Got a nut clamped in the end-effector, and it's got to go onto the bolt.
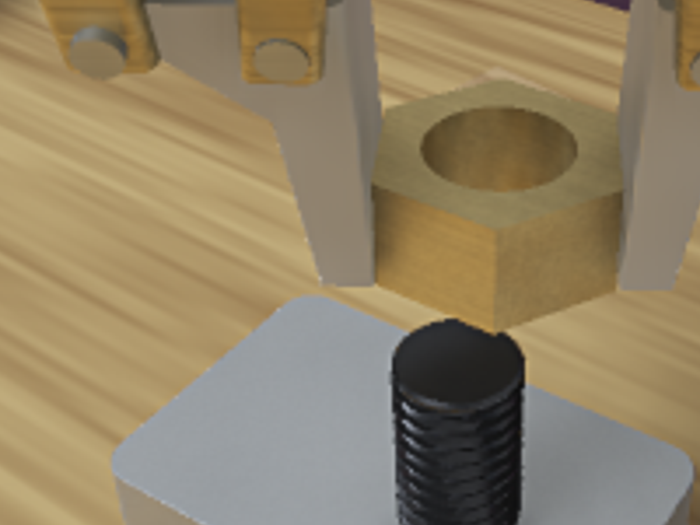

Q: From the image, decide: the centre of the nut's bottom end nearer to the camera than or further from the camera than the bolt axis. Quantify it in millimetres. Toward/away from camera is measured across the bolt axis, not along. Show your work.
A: Lower end at (497, 248), bolt at (457, 359)
Gap along the axis ≈ 12.5 mm
Pushed straight on, it lands at (496, 332)
Its miss has a component of 26.5 px further from the camera
Scale that way ≈ 5.76 px/mm
Offset = 26.5 / 5.76 = 4.6 mm
So: Further, 4.6 mm

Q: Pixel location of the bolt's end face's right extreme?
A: (520, 359)

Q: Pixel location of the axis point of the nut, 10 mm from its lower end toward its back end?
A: (498, 175)

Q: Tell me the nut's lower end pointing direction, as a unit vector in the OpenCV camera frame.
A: [-0.02, 0.81, 0.58]

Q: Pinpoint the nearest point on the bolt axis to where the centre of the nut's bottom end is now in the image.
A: (456, 274)
